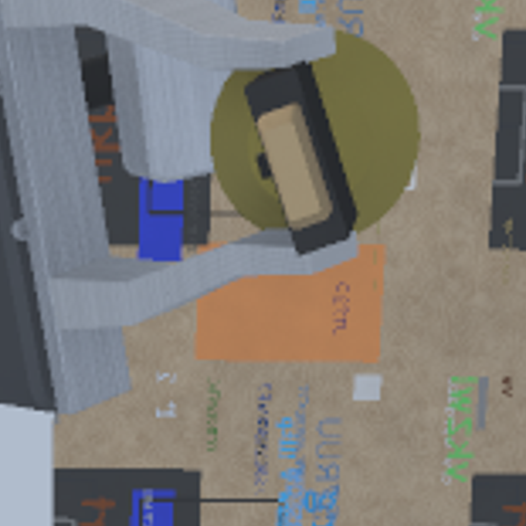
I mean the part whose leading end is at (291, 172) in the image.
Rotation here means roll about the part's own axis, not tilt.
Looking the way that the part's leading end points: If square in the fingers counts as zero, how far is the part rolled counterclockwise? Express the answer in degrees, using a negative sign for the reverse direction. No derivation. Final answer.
-11

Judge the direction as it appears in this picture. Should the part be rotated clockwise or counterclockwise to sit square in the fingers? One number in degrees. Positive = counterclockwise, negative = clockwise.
-11
